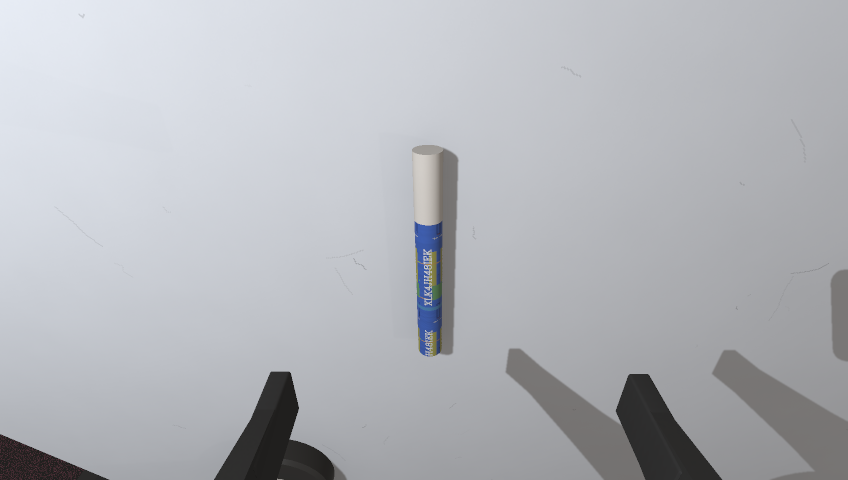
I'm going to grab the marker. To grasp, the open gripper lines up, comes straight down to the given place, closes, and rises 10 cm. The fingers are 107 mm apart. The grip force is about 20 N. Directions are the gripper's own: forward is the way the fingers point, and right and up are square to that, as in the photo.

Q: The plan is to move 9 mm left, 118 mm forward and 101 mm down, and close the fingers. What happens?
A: It's held firmly, and lifts cleanly.
